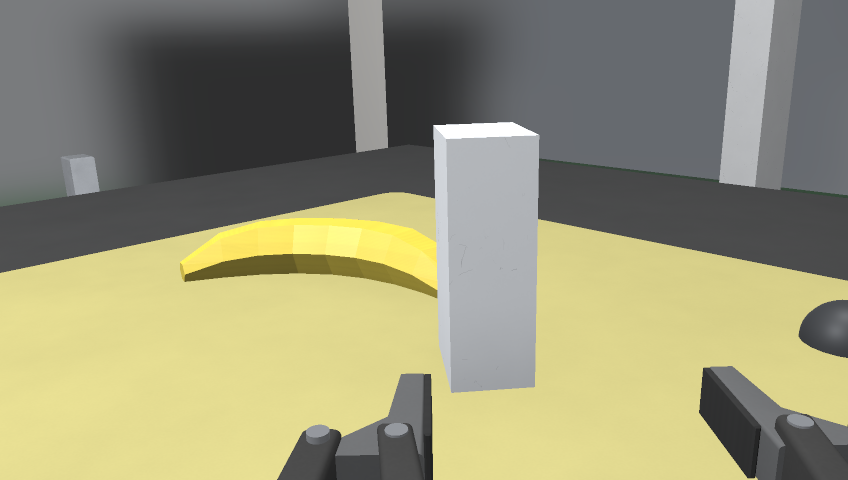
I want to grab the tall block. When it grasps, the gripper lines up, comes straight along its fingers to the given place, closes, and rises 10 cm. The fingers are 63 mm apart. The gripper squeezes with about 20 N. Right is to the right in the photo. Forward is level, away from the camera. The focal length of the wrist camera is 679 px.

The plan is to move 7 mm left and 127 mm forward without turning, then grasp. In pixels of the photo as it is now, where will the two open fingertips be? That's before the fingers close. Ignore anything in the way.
(412, 245) and (564, 242)

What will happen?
It's held firmly, and lifts cleanly.

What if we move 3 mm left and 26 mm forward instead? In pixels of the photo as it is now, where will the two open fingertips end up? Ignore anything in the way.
(418, 348) and (650, 343)
